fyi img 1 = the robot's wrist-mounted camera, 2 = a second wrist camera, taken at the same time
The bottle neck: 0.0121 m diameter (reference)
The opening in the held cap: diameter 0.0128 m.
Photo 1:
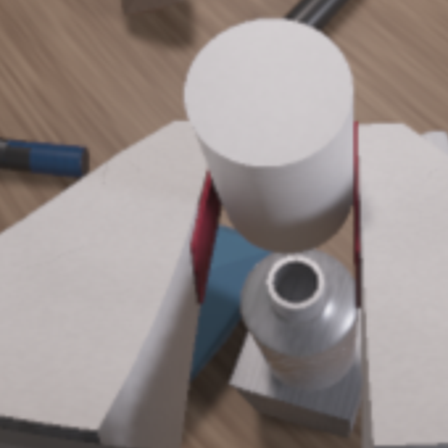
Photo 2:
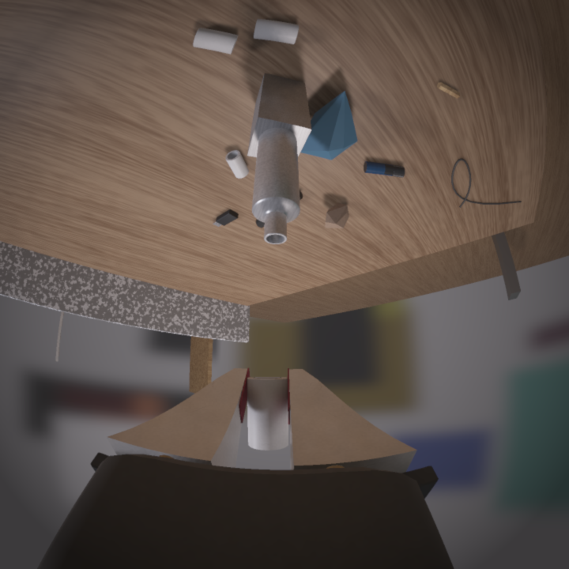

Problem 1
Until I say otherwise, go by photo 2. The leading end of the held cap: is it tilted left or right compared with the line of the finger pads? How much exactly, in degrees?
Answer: Left, 1°
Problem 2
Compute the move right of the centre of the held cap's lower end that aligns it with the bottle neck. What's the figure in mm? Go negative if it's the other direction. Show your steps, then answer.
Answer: Leading end at [267, 377], bottle neck at [275, 239]
Gap along the axis ≈ 69.4 mm
Pushed straight on, it lands at [269, 233]
Its miss has a component of 5.6 px left
Scale that way ≈ 1.94 px/mm
Offset = 5.6 / 1.94 = 2.9 mm
So: 2.9
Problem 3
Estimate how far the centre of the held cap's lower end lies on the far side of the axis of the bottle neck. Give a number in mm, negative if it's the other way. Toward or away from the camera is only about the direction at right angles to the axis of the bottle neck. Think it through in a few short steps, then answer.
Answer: Photo 2: leading end at [267, 377], bottle neck at [275, 239]
Photo 1: leading end at [288, 194], bottle neck at [295, 281]
Let g be the gap along the axis, d the offset away from photo 2's camera, and s the offset to the right in photo 2
s ≈ -2.9 mm
In photo 2 it looks 57.8 mm out along the axis: 0.88 g + 0.48 d + 0.01 s = 57.8
In photo 1 it looks 11.9 mm out along the axis: 0.26 g + 0.93 d + 0.25 s = 11.9
Solving: g = 68.8 mm, d = -5.7 mm
So: -5.7
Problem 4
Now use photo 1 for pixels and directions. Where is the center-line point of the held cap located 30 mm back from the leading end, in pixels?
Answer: [268, 90]
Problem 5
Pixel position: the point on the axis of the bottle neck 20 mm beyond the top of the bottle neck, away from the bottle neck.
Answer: [290, 255]
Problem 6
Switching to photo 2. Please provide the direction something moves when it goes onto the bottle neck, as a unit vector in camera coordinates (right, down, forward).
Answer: [0.00, -0.95, 0.32]
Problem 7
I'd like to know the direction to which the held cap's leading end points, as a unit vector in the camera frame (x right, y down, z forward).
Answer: [-0.01, -0.95, 0.32]
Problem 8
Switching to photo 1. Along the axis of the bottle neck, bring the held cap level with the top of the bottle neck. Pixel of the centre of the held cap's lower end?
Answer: [307, 309]
